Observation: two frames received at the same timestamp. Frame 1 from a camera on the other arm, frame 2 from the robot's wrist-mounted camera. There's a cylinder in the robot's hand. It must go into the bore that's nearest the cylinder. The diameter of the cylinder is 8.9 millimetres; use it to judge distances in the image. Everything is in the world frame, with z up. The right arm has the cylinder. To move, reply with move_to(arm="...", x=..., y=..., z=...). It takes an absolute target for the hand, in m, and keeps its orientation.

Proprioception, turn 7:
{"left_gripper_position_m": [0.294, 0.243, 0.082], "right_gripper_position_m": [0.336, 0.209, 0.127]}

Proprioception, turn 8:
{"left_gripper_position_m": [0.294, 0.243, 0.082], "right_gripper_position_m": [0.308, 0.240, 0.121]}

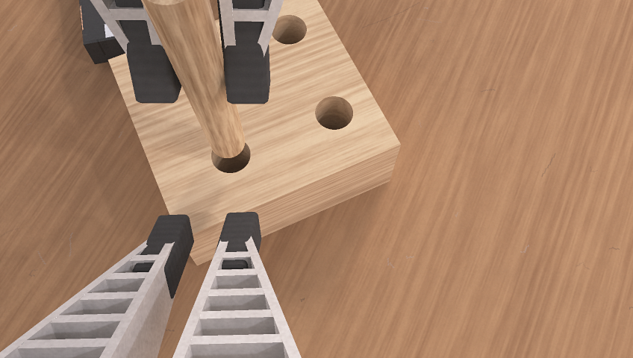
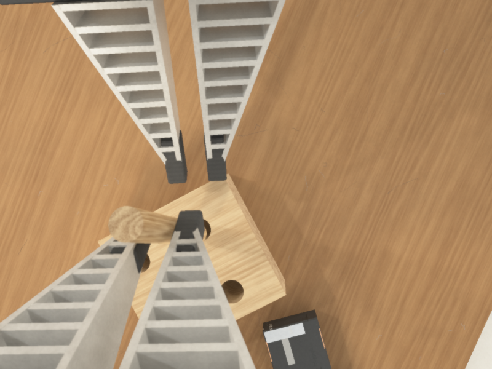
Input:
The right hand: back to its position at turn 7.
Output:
move_to(arm="right", x=0.336, y=0.209, z=0.127)
